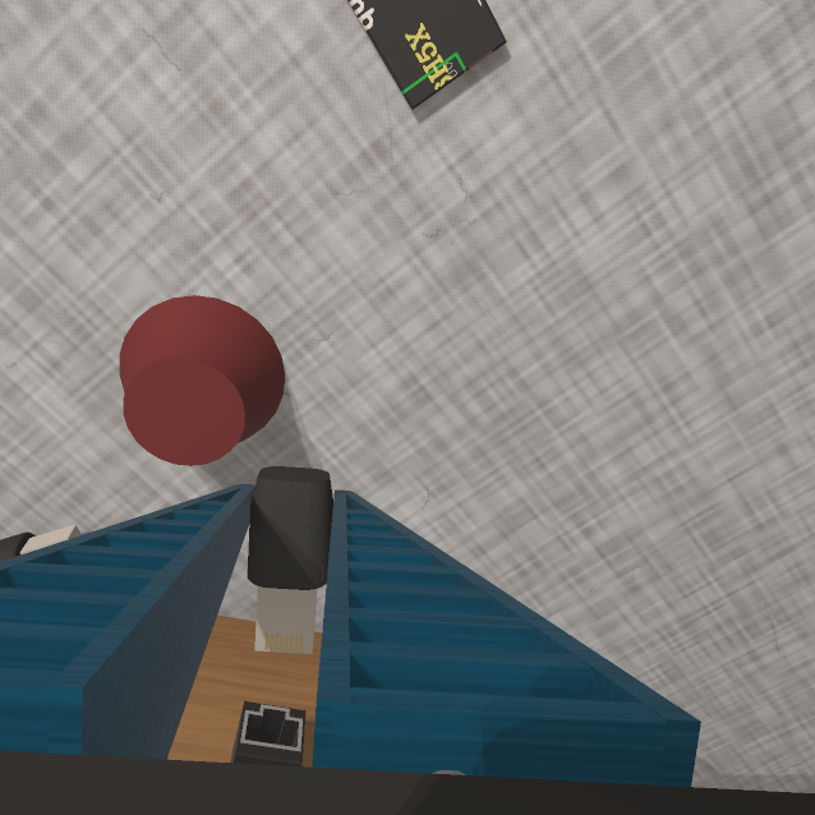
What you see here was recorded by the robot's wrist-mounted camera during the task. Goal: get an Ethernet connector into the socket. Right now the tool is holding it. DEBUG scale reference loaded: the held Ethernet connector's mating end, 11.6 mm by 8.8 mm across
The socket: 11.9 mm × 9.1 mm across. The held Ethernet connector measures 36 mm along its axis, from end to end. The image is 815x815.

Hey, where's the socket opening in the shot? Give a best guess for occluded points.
[272, 730]
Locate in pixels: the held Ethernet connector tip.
[284, 645]
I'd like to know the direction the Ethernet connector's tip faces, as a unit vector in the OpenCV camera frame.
[-0.07, 0.99, 0.15]
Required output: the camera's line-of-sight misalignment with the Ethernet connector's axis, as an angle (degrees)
62
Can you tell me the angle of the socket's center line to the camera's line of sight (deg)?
39
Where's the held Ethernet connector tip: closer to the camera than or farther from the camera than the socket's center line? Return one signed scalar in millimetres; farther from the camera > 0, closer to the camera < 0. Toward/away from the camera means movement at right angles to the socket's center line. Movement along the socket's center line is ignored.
-2.2
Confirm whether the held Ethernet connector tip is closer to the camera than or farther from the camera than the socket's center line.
closer
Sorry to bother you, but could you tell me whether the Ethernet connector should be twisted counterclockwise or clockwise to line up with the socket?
Counterclockwise
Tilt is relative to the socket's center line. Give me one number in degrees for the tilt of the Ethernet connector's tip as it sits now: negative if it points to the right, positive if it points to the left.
-11°
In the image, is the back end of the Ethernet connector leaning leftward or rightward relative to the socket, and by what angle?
Leftward, 11°
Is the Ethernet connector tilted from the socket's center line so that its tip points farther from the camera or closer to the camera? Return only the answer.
closer
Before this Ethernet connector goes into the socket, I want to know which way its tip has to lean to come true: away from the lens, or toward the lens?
Away from the lens
